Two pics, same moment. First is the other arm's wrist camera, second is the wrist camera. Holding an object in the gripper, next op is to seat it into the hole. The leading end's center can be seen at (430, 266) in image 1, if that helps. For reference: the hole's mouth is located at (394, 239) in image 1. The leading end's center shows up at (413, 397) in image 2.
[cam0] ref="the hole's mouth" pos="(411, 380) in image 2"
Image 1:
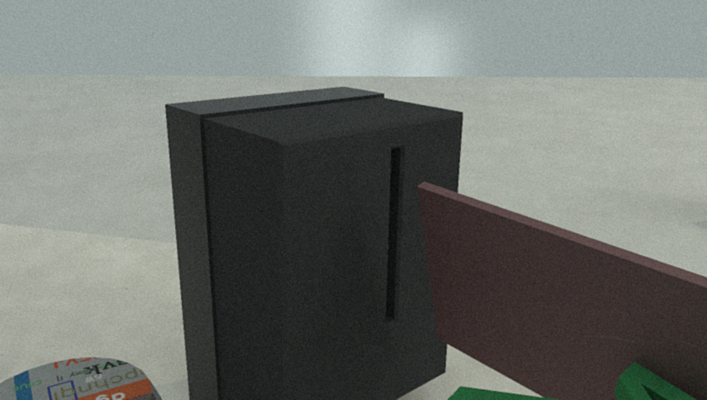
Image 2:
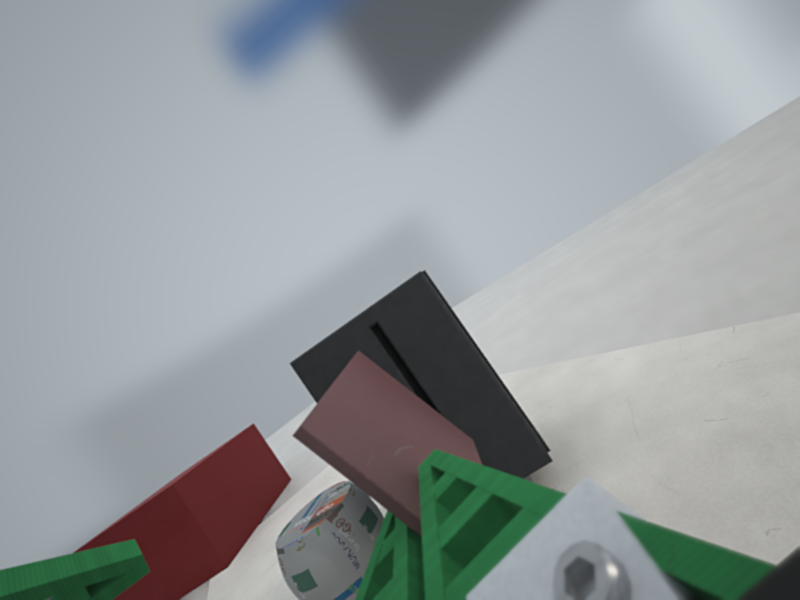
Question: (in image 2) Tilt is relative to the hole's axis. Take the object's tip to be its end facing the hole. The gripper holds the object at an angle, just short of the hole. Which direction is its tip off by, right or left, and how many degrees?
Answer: Left, 4 degrees

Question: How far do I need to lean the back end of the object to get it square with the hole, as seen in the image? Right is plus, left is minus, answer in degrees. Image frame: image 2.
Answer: -4°

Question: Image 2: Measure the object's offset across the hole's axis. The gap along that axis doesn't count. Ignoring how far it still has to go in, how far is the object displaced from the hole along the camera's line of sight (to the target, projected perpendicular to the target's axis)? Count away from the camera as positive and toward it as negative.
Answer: +1.8 mm

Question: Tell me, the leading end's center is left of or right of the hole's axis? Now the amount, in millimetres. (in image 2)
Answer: 2.0 mm right

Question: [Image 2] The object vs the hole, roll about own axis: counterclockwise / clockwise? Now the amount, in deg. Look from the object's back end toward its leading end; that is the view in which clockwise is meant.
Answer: 17 deg counterclockwise

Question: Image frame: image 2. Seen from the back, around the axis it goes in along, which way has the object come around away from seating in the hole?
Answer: Counterclockwise
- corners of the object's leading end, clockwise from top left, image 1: (416, 186), (423, 181), (443, 333), (437, 338)
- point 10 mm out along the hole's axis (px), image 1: (425, 252)
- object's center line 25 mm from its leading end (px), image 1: (527, 309)
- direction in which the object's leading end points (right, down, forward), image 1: [-0.69, -0.28, 0.67]
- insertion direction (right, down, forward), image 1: [-0.65, -0.24, 0.72]
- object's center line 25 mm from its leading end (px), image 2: (413, 429)
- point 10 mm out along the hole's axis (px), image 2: (409, 388)
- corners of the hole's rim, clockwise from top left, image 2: (369, 328), (376, 323), (453, 433), (445, 438)
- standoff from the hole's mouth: 12.0 mm
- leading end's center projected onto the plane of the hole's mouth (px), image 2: (415, 387)
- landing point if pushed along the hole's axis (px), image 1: (394, 250)
